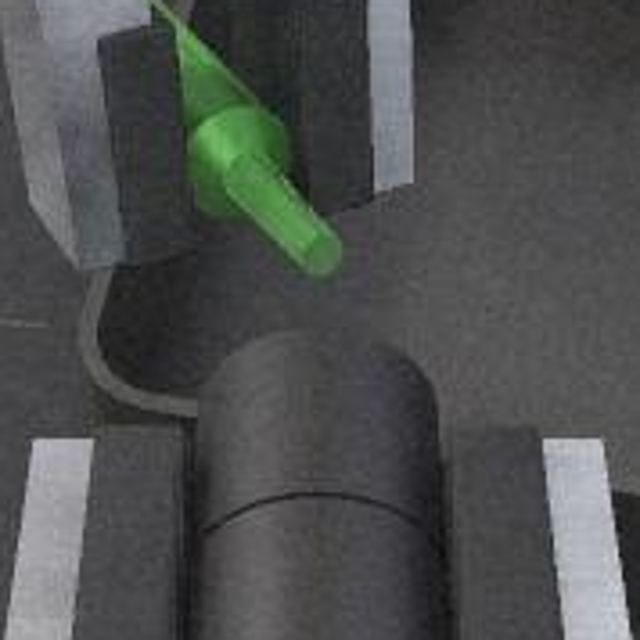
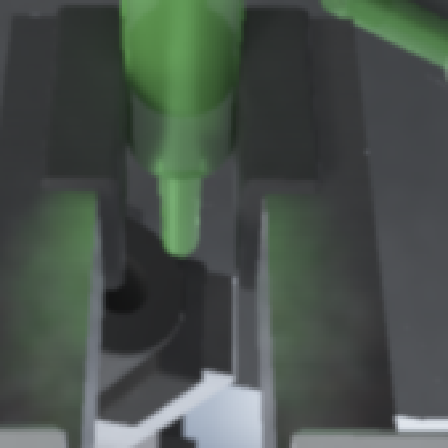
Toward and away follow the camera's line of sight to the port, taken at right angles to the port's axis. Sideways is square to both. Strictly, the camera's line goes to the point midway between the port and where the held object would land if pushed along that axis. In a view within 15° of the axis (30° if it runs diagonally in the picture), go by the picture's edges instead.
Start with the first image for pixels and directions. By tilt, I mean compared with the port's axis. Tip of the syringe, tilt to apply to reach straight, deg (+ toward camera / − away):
-11°

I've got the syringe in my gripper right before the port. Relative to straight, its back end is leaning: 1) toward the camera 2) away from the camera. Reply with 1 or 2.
2

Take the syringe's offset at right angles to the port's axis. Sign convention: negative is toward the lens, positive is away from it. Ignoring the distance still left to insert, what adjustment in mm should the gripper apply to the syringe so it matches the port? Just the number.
1.5

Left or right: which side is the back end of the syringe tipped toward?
Left
